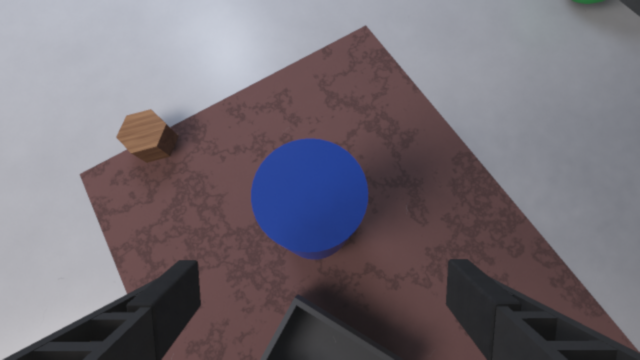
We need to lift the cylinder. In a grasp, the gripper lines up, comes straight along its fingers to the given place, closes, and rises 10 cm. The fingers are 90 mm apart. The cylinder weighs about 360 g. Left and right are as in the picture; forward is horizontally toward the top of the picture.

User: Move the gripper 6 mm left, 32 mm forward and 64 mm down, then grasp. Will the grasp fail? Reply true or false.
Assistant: false
